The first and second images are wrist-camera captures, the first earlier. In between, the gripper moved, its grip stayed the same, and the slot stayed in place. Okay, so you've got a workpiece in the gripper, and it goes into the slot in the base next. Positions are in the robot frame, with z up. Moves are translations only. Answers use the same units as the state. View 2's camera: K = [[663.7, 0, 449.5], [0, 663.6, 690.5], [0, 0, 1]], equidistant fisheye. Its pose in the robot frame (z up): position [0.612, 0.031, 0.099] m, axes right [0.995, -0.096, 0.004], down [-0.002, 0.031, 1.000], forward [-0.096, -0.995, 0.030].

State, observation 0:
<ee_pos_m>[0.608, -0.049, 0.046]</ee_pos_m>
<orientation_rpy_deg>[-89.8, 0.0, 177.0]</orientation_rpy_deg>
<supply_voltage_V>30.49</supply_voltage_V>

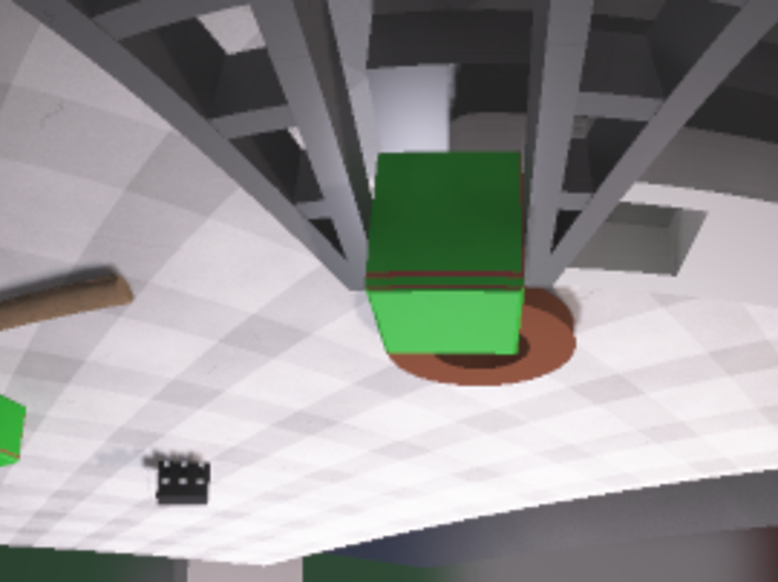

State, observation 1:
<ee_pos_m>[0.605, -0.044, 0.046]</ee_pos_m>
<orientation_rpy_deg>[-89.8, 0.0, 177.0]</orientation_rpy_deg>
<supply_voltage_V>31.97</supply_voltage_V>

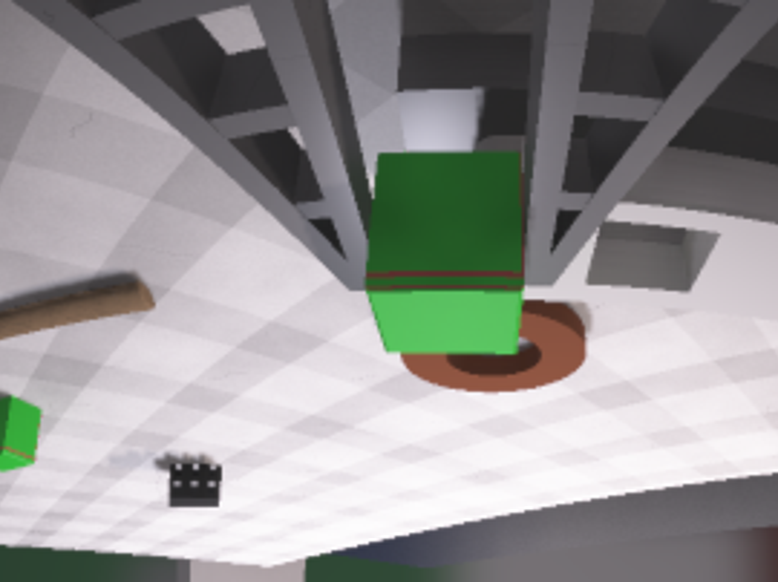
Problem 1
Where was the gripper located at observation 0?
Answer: [0.608, -0.049, 0.046]
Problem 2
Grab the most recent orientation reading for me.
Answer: [-89.8, 0.0, 177.0]
